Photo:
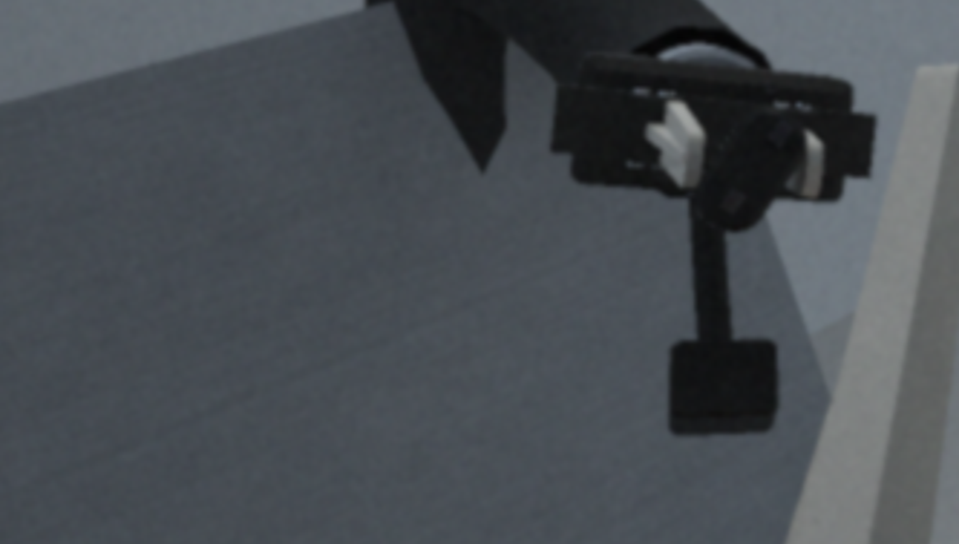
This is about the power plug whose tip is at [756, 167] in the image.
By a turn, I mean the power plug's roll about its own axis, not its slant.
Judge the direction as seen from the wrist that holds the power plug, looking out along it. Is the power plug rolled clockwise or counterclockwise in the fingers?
Counterclockwise
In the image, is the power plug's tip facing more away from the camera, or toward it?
Toward
